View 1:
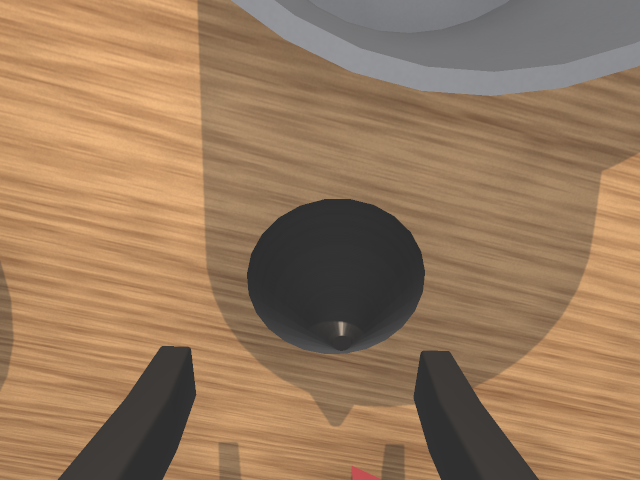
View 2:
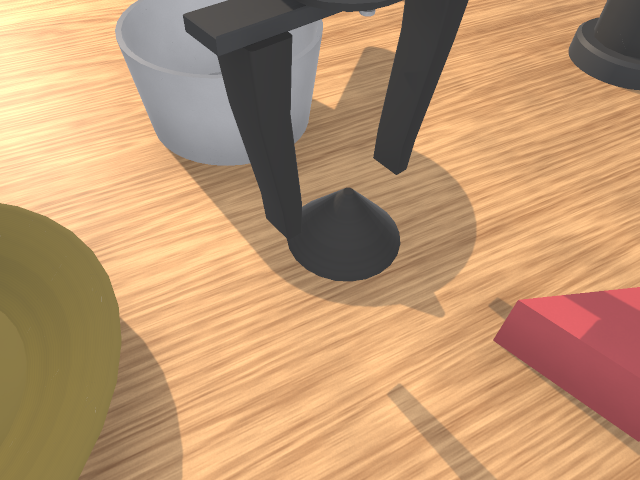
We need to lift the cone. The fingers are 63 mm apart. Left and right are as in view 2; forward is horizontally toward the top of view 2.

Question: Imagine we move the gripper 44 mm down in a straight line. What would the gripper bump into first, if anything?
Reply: The cone
